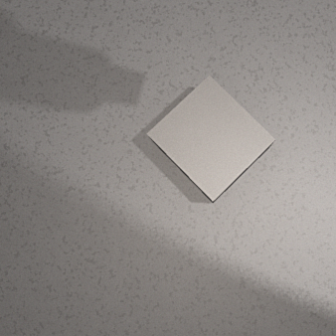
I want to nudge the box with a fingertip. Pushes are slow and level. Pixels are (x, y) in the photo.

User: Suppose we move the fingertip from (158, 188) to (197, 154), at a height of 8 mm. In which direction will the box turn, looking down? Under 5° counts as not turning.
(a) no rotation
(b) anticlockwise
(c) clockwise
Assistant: a
